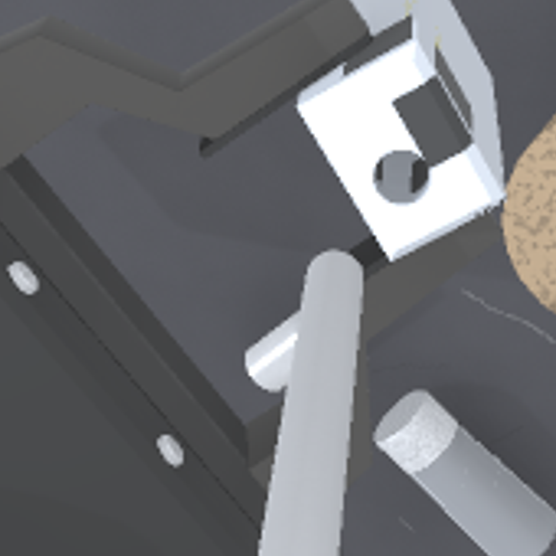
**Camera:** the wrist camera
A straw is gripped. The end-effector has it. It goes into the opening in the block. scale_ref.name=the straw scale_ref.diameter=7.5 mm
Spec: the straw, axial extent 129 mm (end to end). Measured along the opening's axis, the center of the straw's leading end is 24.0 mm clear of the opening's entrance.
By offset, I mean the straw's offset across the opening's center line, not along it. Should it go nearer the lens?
Yes
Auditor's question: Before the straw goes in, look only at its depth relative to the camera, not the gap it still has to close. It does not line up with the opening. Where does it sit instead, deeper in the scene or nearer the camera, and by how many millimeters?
Deeper in the scene, 5.9 mm
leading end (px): (335,277)
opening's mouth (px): (401,177)
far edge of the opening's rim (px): (399,204)
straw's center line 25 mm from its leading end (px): (324,362)
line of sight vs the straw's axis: 24°
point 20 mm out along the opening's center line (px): (399,229)
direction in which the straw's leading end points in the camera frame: [0.00, -0.50, 0.86]
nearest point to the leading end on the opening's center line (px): (399,241)
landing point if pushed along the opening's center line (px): (343,211)
